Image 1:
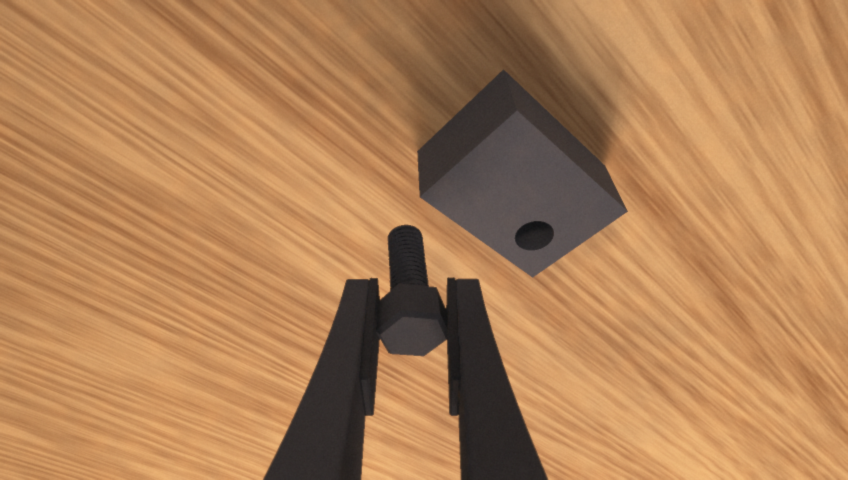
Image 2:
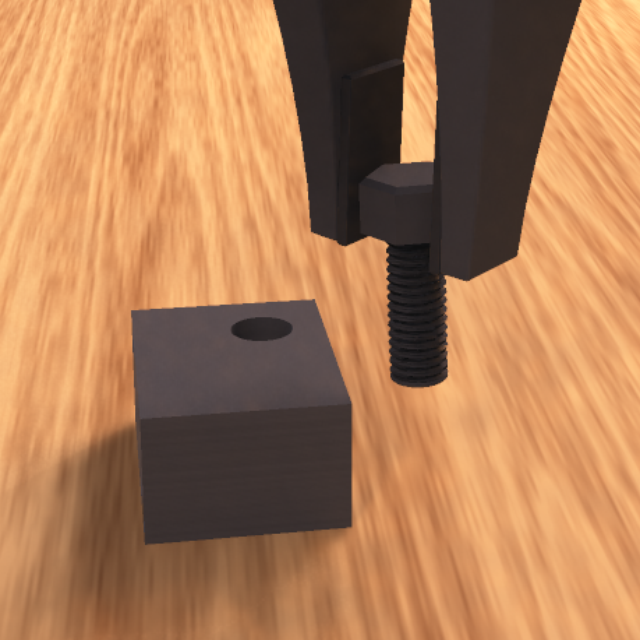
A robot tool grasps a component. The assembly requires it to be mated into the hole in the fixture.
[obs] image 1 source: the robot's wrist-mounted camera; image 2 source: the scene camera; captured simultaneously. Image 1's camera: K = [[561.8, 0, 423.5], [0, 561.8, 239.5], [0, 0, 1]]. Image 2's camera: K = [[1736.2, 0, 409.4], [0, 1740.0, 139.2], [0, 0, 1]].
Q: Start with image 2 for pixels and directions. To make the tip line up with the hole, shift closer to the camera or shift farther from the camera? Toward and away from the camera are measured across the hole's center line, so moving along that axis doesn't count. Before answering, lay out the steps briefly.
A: Image 2: tip at [419, 377], hole at [261, 328]
Image 1: tip at [405, 237], hole at [534, 236]
Let g be the gap along the axis, d the offset away from image 2's camera, and s the offset to the right in image 2
s ≈ 27.2 mm
In image 2 it looks -8.7 mm out along the axis: 0.92 g + 0.38 d - 0.02 s = -8.7
In image 1 it looks -9.1 mm out along the axis: 0.68 g + 0.68 d + 0.25 s = -9.1
Solving: g = 1.4 mm, d = -24.7 mm
Answer: farther
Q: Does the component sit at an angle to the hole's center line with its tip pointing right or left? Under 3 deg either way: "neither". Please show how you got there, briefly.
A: Tip at [419, 377]
30 mm back along its center line: [414, 204]
If it were straight, that would be at [420, 206]
The difference has a component of 6.2 px left
At about 6.16 px/mm, that's 6.2 / 6.16 = 1.0 mm
Its back end leans asin(1.0 / 30) = 2° that way, so its tip points right
Answer: neither
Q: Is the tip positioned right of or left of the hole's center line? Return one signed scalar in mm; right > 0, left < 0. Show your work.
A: Tip at [419, 377], hole at [261, 328]
Gap along the axis ≈ 1.3 mm
Pushed straight in, it lands at [419, 384]
Its miss has a component of 156.8 px right
Scale that way ≈ 5.77 px/mm
Offset = 156.8 / 5.77 = 27.2 mm
Answer: 27.2
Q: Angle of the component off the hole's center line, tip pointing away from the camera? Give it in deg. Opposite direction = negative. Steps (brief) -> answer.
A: If it were straight, the component would be seen about 66° from end-on
It's seen about 67° from end-on
Its back end leans 67 - 66 = 1° farther from the camera, so its tip points closer to the camera
Answer: -1
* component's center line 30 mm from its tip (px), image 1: [412, 320]
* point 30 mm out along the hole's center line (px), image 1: [557, 316]
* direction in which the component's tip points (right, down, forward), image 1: [-0.08, -0.66, 0.74]
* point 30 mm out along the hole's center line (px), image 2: [259, 169]
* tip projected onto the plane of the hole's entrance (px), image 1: [405, 234]
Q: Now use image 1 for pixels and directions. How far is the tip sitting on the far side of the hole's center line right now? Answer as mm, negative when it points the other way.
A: -8.0
